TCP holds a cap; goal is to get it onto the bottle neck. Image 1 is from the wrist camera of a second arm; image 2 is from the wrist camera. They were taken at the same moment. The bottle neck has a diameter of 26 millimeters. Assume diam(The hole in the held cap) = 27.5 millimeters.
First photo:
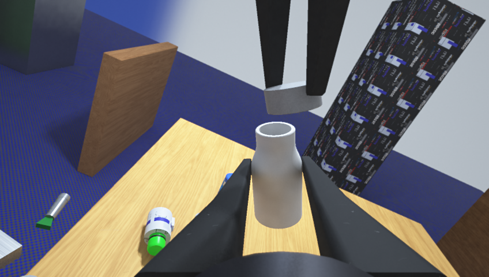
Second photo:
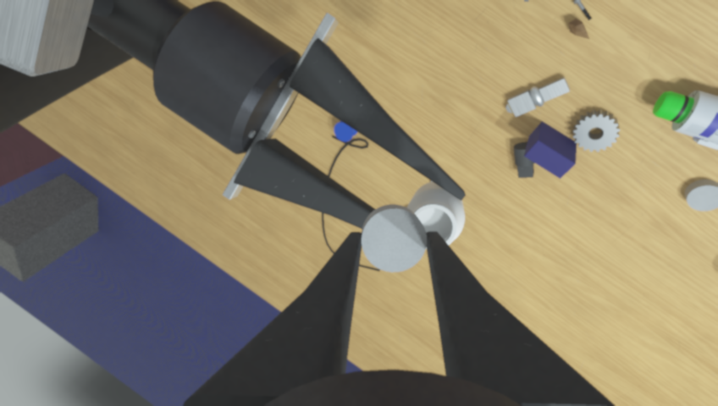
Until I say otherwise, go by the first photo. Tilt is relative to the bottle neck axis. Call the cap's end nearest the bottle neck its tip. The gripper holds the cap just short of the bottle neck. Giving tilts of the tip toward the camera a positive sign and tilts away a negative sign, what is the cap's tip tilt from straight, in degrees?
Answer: +9°
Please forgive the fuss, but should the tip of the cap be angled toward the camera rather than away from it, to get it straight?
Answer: No
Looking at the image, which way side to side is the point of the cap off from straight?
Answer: Right
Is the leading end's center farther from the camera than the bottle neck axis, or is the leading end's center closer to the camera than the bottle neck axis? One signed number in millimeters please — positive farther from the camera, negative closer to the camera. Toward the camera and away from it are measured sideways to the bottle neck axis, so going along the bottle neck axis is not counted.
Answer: -15.6
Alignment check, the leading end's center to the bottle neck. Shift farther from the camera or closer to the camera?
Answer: Farther
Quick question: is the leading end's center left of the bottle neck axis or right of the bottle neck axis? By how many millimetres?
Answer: Right, 11.9 mm
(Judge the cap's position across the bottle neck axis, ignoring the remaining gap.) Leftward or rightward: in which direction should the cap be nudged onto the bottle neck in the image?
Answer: Leftward
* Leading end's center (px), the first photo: (294, 108)
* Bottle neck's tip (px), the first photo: (275, 128)
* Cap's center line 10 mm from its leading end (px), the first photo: (291, 91)
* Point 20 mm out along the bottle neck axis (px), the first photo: (274, 99)
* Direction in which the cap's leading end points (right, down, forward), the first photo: [0.18, 0.95, 0.24]
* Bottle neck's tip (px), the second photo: (432, 227)
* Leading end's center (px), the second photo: (392, 234)
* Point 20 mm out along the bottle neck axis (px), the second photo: (431, 235)
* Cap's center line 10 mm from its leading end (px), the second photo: (393, 239)
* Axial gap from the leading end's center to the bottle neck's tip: 18.9 mm
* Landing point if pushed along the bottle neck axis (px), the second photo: (396, 226)
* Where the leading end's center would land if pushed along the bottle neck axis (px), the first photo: (294, 138)
